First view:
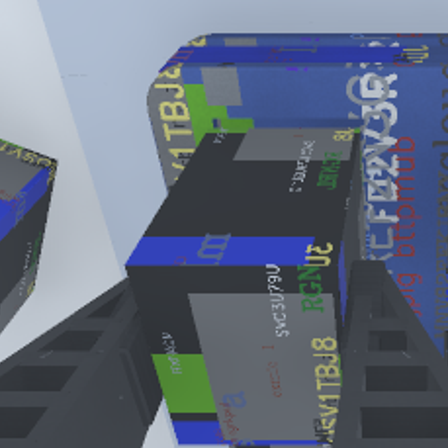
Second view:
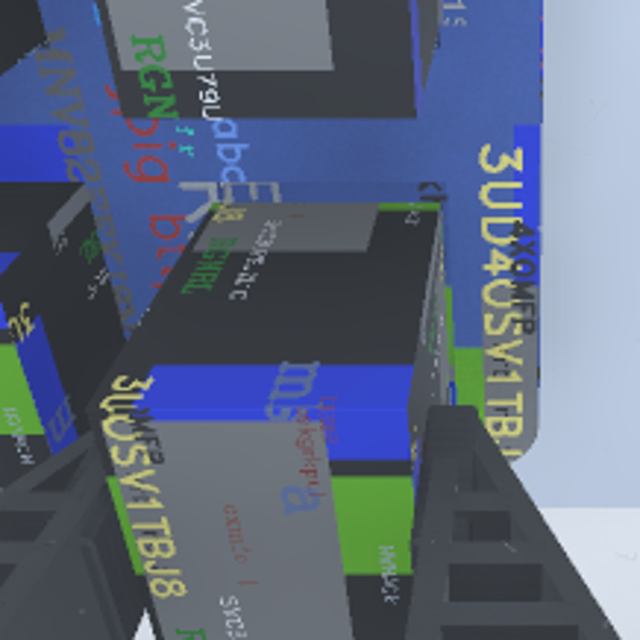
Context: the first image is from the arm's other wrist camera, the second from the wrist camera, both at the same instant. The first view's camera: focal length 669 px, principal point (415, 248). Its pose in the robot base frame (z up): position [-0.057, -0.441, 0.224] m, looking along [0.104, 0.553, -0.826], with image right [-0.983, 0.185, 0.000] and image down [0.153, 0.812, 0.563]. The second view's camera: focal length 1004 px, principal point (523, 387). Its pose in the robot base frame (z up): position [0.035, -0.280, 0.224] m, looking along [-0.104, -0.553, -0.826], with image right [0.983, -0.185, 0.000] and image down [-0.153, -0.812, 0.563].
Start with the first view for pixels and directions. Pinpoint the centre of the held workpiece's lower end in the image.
(294, 210)

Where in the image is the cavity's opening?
(297, 202)

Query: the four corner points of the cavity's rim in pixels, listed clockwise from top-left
(211, 118), (364, 118), (371, 273), (240, 273)

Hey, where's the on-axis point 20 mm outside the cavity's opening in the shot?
(285, 244)

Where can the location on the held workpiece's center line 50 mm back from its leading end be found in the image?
(255, 344)

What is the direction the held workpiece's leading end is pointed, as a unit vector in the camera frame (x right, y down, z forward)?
[0.00, -0.56, 0.83]

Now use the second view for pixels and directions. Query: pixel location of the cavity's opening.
(345, 308)

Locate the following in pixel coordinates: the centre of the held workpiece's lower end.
(341, 327)

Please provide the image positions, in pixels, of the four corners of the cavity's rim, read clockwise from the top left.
(216, 182), (446, 182), (457, 417), (259, 417)

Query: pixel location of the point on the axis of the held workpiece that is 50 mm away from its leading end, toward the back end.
(283, 528)

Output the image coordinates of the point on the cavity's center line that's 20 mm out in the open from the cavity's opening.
(327, 372)

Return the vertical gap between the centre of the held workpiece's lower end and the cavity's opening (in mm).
5.3 mm

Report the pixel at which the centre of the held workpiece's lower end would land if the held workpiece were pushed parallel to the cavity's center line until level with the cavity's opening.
(346, 311)

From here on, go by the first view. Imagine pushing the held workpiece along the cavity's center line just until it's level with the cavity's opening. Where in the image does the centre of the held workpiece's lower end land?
(297, 200)

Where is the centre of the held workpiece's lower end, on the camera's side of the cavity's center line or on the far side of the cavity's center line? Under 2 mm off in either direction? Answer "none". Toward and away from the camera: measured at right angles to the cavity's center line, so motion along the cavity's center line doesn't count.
none

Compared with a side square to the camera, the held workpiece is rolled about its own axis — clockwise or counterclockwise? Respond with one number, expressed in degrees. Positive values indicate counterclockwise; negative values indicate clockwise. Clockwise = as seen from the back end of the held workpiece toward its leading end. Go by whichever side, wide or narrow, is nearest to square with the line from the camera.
19.3

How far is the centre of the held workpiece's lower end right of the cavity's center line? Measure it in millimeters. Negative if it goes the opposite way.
-0.2

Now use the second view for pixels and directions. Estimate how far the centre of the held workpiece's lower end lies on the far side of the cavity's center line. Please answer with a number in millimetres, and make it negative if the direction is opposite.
0.6

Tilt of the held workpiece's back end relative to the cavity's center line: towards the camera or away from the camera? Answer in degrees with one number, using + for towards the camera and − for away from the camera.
0.0

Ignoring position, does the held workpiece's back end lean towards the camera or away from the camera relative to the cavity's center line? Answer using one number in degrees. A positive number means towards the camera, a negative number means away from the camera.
0.0
